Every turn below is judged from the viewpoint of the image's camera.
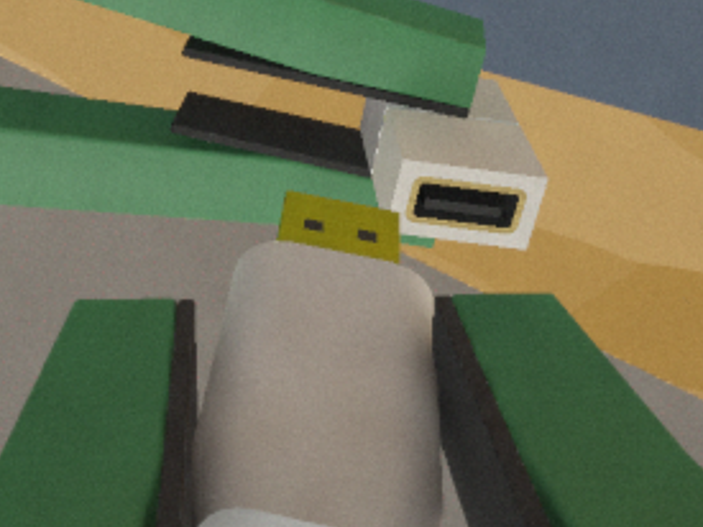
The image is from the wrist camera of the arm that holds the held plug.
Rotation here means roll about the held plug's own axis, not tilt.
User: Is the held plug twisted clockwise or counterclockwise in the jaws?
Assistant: Clockwise
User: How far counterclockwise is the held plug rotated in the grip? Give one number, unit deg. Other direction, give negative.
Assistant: -8
